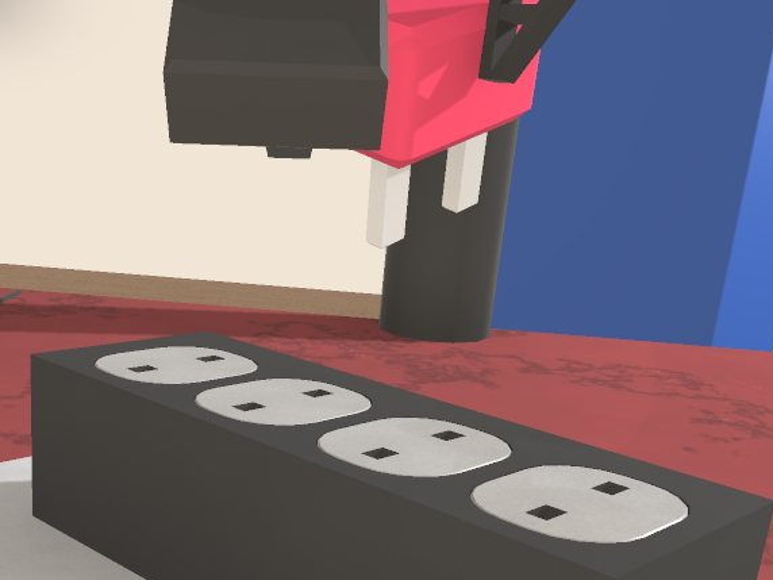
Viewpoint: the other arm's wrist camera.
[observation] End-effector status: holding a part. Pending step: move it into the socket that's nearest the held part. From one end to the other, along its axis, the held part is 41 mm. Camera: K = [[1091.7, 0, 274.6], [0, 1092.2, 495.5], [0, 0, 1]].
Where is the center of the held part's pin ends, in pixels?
[423, 223]

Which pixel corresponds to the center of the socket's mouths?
[415, 444]

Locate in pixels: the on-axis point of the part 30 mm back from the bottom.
[439, 66]

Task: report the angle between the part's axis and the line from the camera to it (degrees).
64°

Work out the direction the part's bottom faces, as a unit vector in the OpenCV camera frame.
[-0.01, 0.76, 0.65]

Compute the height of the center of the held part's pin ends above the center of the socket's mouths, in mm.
44 mm

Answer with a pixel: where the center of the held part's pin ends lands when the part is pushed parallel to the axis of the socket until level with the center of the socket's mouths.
[399, 440]

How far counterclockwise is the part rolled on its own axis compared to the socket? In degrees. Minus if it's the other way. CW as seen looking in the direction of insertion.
0

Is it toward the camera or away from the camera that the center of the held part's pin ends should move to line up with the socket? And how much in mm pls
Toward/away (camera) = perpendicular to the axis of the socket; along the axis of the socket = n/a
Toward, 1 mm

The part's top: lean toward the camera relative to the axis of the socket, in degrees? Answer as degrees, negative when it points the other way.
20

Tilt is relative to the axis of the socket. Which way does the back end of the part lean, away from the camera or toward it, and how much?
Toward the camera, 20 degrees.

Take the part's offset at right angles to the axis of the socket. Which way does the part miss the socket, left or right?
left
